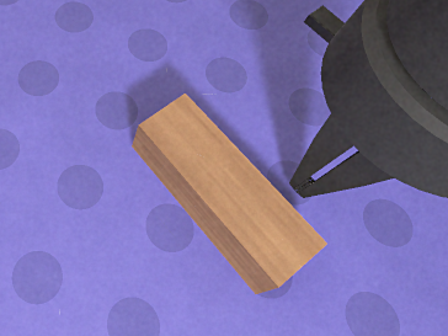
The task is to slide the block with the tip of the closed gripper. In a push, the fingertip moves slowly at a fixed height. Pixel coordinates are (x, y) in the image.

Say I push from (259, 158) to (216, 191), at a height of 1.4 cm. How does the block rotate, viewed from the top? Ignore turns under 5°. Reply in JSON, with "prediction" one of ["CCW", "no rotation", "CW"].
{"prediction": "no rotation"}

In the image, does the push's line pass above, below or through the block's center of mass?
Through it

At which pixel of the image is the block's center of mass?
(219, 189)

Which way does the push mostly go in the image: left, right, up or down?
left
